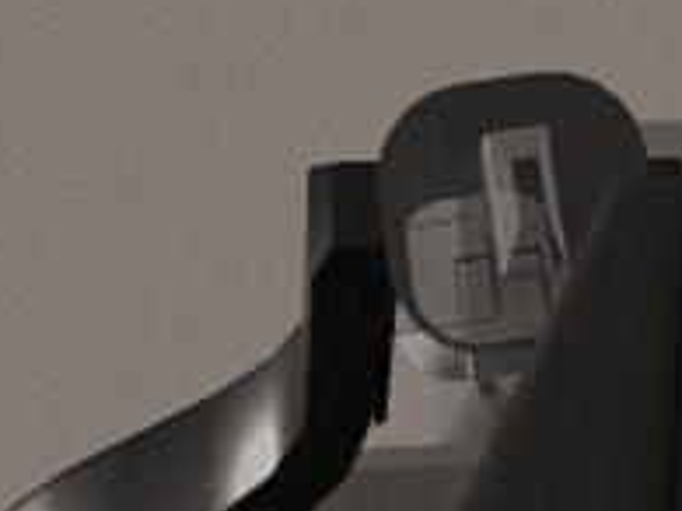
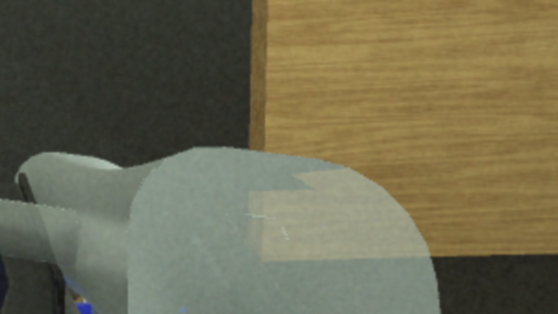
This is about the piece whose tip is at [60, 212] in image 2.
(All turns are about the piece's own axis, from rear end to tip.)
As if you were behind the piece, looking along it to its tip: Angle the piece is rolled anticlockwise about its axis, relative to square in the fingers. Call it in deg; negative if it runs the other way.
-7
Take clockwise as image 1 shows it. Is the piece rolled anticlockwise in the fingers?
Yes
